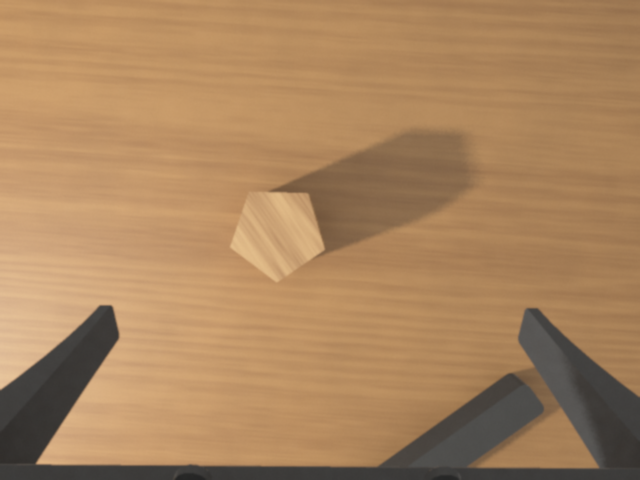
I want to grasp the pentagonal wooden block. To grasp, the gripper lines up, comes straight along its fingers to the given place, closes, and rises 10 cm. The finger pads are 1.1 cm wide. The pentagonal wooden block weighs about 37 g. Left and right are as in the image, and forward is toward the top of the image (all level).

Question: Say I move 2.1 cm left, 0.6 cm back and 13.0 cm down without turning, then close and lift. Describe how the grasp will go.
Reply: It slips out as the fingers close.

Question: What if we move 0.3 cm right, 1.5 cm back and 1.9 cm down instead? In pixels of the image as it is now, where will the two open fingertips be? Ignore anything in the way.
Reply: (156, 352) and (498, 355)
